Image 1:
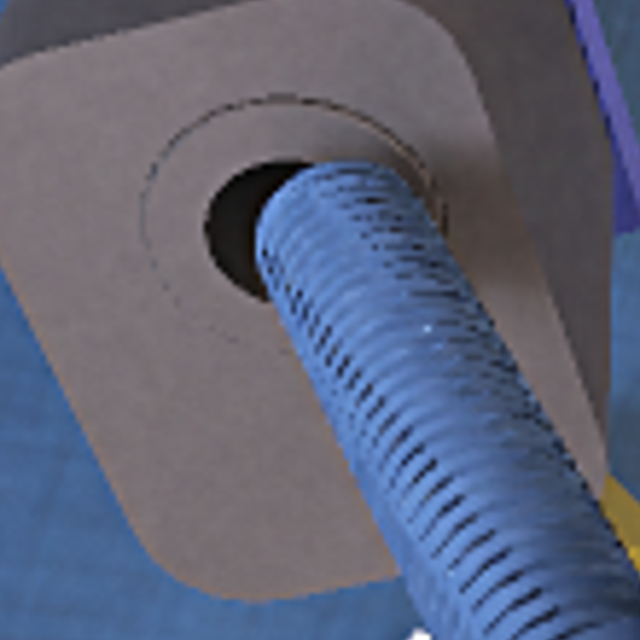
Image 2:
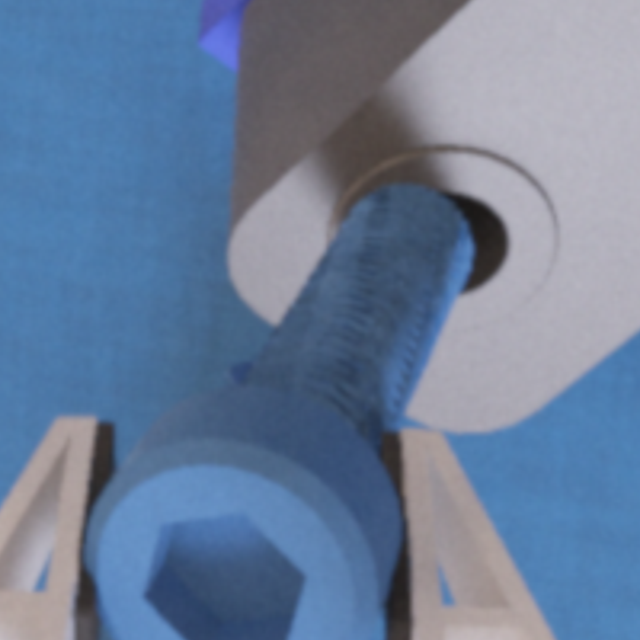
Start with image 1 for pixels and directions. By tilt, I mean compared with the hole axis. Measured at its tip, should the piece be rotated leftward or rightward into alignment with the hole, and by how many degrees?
Rightward, 20°
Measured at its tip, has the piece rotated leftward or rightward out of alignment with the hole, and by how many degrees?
Leftward, 20°
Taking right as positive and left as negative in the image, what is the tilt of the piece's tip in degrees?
-20°
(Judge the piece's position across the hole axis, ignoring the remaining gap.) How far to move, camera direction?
3.3 mm away from the camera.
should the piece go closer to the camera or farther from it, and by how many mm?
farther from the camera, 3.3 mm
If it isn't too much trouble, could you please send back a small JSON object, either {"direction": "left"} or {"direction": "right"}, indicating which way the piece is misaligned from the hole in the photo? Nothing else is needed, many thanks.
{"direction": "right"}
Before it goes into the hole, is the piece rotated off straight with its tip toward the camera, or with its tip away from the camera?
It's rotated with its tip away from the camera.
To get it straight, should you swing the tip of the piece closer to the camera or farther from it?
closer
